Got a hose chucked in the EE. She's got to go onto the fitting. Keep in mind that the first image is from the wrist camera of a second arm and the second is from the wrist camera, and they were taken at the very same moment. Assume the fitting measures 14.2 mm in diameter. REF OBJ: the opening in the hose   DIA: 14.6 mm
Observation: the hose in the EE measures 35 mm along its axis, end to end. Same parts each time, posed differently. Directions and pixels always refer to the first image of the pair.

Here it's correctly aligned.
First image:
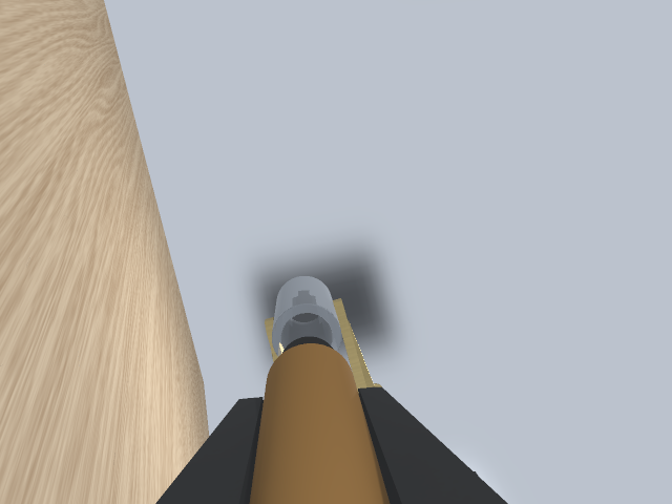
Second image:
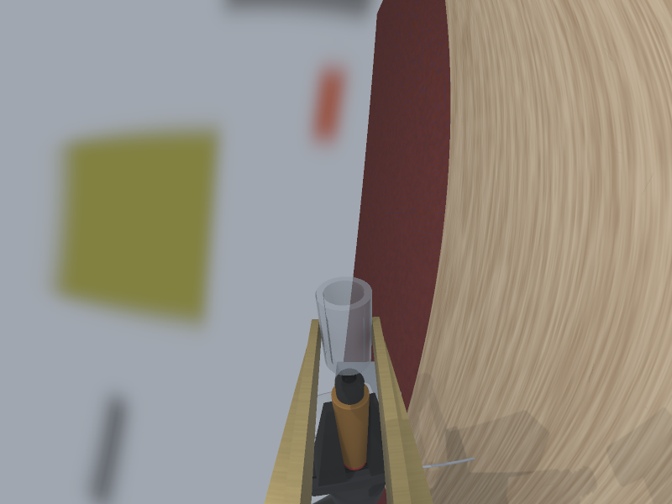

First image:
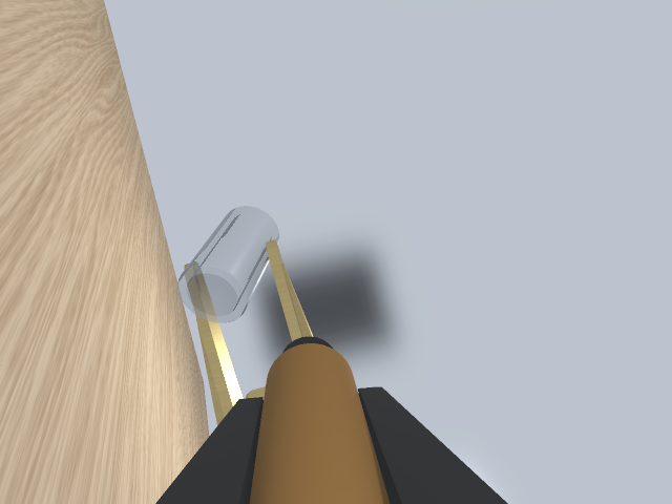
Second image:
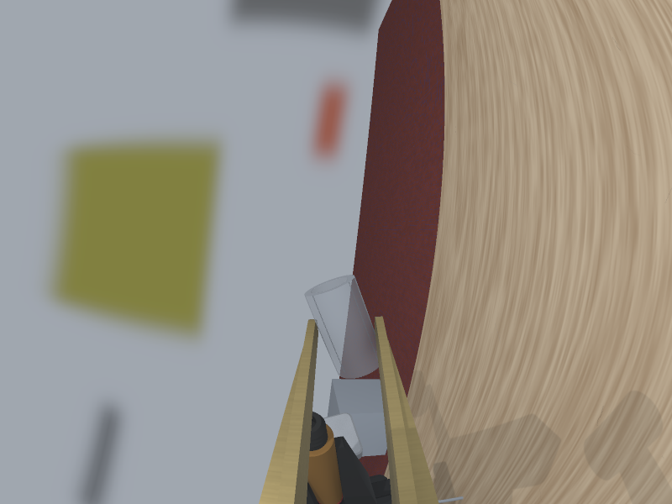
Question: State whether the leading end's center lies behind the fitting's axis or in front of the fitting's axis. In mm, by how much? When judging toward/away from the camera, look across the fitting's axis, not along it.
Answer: 6.3 mm in front
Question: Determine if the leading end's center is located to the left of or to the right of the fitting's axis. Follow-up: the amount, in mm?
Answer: 28.2 mm left
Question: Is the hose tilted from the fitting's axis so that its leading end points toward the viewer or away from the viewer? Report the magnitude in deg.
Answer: 25° away
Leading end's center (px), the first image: (212, 295)
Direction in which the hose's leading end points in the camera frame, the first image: [-0.16, 0.51, -0.84]

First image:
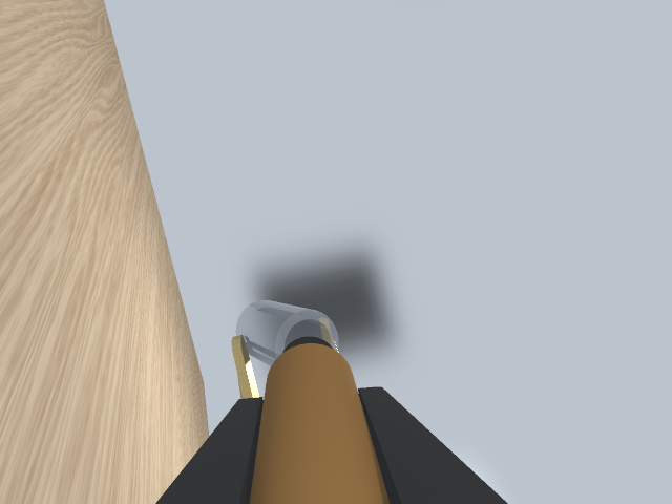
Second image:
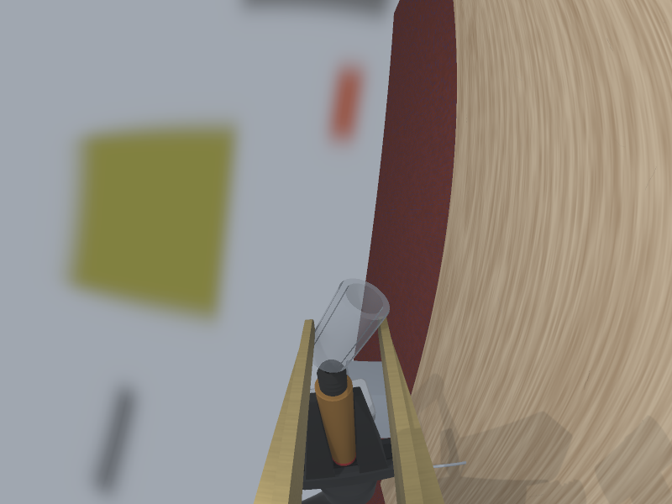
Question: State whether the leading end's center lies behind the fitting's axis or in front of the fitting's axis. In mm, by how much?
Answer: 1.6 mm behind
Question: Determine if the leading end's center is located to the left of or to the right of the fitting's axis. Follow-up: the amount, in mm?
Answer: 0.3 mm right
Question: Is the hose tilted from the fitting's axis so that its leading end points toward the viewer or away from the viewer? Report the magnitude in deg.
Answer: 9° toward
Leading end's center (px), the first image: (308, 345)
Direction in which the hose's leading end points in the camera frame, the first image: [0.47, -0.02, -0.88]
